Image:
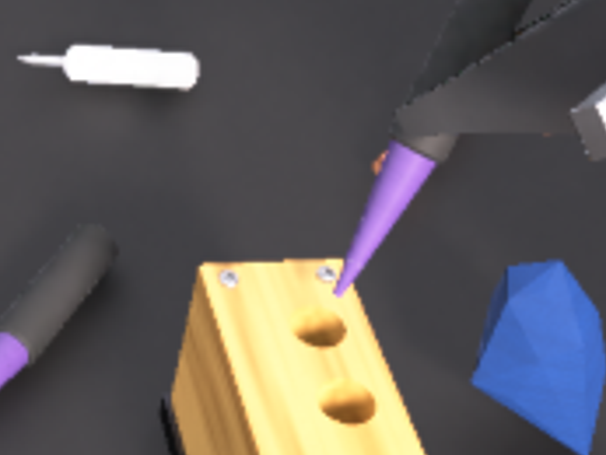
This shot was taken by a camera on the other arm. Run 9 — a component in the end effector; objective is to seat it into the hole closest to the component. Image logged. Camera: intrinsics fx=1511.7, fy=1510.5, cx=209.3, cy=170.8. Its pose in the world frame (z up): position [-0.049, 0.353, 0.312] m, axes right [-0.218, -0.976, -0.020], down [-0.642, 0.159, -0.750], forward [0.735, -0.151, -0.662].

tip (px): (336, 295)
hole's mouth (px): (317, 326)
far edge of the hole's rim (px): (323, 307)
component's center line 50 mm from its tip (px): (446, 90)
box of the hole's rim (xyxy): [288, 305, 346, 347]
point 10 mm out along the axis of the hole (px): (326, 293)
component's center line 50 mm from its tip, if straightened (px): (390, 113)
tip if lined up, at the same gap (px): (324, 300)
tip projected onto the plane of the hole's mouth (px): (329, 321)
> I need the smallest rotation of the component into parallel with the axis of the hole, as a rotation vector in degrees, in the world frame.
[-25, -22, -4]
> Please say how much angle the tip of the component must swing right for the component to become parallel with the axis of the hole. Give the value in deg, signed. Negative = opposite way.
12
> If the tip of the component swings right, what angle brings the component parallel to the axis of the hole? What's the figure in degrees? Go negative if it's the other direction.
12
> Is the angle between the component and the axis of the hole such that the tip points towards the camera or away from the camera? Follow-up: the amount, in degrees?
towards, 32°
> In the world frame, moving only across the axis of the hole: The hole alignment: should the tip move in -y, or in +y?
+y
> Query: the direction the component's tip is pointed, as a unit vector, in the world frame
[-0.37, 0.56, -0.74]
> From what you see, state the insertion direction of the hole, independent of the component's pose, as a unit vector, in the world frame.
[0.00, 0.18, -0.98]
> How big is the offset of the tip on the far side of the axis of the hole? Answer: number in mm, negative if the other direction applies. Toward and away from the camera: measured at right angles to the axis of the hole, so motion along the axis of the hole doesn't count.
2.8
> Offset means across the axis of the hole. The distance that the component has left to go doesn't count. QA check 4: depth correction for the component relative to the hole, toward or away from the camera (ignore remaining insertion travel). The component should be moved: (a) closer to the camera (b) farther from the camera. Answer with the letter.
a
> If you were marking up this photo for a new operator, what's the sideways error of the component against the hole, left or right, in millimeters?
Right, 2.1 mm
